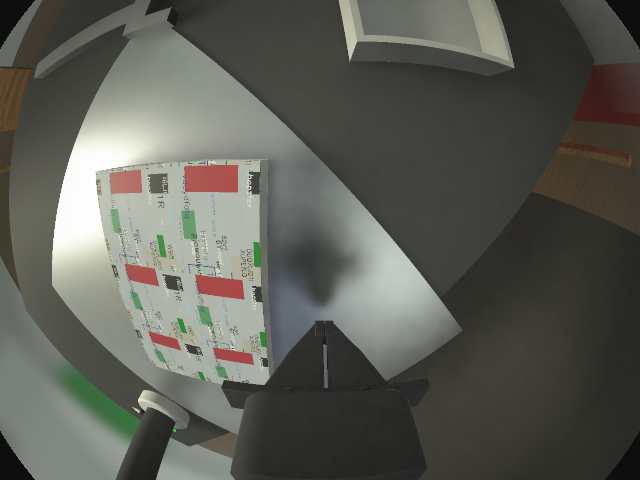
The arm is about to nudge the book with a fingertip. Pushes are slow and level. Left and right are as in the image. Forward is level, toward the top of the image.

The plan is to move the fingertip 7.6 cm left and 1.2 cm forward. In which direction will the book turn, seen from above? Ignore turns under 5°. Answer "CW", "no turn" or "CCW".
no turn

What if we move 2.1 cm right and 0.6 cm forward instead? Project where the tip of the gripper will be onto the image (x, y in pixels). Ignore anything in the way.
(355, 318)

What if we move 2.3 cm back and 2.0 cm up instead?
(324, 367)

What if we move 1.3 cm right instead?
(343, 324)

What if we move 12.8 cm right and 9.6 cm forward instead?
(509, 195)

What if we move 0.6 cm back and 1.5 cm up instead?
(324, 346)
